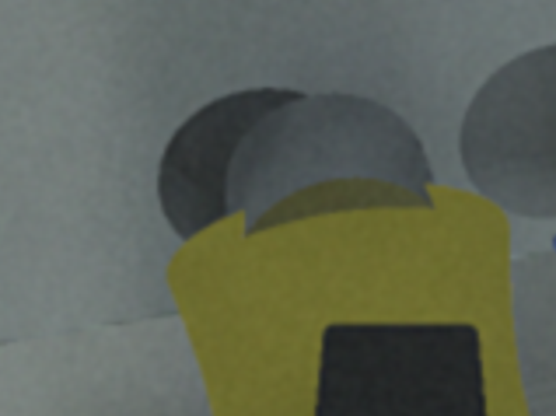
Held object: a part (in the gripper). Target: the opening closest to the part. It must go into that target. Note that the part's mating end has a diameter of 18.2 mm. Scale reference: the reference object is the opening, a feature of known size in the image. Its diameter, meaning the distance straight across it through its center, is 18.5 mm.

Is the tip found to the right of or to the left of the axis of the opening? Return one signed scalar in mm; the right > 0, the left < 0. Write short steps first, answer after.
Tip at [326, 178], opening at [262, 179]
Gap along the axis ≈ 0.7 mm
Pushed straight in, it lands at [325, 174]
Its miss has a component of 63.0 px to the right
Scale that way ≈ 11.21 px/mm
Offset = 63.0 / 11.21 = 5.6 mm
Answer: 5.6

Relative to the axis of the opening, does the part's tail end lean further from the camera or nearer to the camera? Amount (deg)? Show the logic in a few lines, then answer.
Tip at [326, 178]
10 mm back along its center line: [339, 246]
If it were straight, that would be at [339, 246]
The difference has a component of 0.2 px further from the camera
At about 10.12 px/mm, that's 0.2 / 10.12 = 0.0 mm
Its tail end leans asin(0.0 / 10) = 0° that way
Answer: 0°
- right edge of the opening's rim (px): [363, 160]
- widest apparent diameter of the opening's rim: 208 px
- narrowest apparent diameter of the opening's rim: 175 px
